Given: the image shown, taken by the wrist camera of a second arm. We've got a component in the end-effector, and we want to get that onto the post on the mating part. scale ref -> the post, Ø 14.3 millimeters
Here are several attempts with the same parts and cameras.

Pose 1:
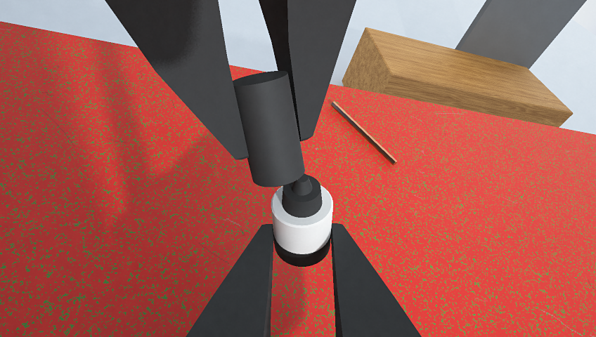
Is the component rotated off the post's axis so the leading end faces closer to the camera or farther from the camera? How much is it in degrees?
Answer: 19.5° closer
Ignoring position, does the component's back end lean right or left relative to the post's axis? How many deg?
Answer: 8.0° left
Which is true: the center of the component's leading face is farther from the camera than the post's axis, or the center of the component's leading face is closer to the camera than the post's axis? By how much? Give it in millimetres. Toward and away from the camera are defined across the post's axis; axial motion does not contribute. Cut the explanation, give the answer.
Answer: 3 mm closer
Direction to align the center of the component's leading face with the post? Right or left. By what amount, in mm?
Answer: 7 mm right
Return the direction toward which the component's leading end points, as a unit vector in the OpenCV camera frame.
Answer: [0.17, 0.90, 0.41]

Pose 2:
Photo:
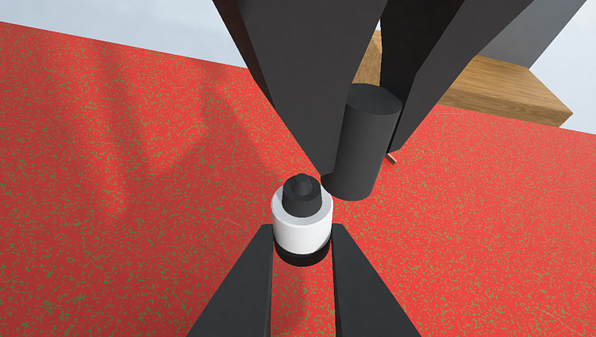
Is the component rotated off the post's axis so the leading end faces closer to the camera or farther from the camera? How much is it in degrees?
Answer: 4.8° closer
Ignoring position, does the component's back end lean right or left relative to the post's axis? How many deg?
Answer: 7.7° right
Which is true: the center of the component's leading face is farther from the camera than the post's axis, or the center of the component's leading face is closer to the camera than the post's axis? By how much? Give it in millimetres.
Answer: 3 mm closer
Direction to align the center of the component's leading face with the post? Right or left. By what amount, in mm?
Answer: 14 mm left
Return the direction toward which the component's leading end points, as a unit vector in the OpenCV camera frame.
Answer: [-0.13, 0.76, 0.64]

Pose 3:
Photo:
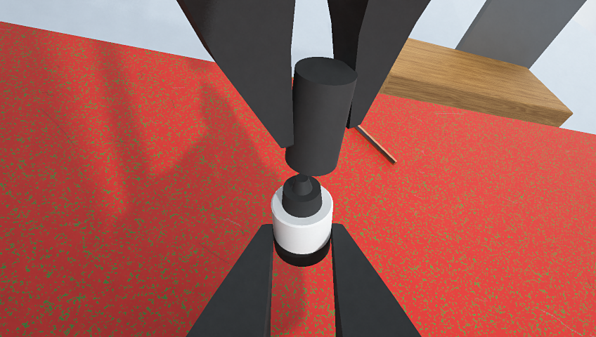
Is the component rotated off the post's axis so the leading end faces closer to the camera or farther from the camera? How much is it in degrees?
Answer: 3.6° closer
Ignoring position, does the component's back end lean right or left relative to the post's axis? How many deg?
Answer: 6.9° right
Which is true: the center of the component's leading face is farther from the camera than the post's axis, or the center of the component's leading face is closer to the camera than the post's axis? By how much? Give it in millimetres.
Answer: 2 mm farther
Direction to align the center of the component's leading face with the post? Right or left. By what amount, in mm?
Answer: 3 mm left
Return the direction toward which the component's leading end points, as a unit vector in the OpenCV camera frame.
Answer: [-0.11, 0.76, 0.65]

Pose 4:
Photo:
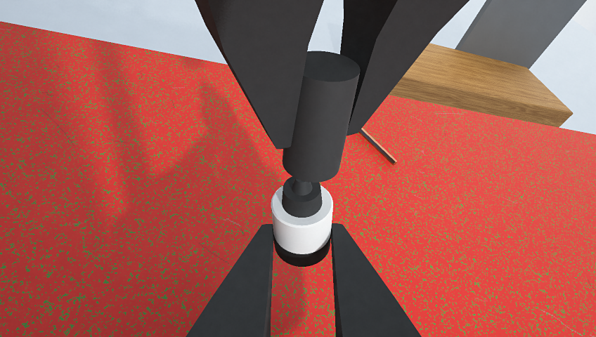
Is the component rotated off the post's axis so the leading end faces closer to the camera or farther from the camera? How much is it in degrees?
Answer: 3.7° closer
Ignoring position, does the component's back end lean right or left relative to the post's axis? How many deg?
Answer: 5.7° right
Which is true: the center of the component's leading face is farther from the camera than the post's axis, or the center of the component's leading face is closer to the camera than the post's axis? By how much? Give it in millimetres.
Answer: 6 mm closer
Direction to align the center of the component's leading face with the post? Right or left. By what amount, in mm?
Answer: 3 mm left
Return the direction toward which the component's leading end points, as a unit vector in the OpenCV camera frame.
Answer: [-0.09, 0.76, 0.65]

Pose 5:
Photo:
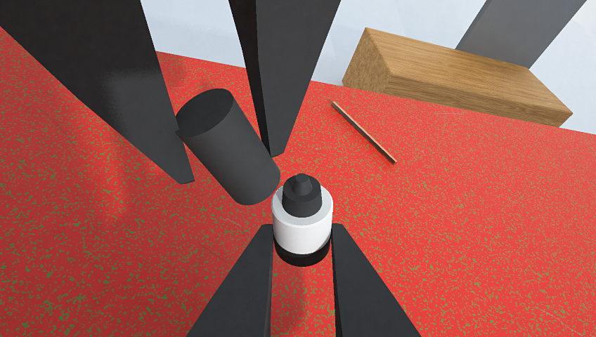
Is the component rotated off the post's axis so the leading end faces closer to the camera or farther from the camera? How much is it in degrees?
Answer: 4.4° farther
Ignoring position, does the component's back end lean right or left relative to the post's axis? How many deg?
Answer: 19.8° left
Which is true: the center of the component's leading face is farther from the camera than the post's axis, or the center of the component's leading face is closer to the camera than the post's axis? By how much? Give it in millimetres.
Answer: 5 mm closer
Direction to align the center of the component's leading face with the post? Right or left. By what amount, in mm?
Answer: 15 mm right
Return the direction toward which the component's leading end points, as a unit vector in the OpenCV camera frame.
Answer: [0.34, 0.60, 0.72]
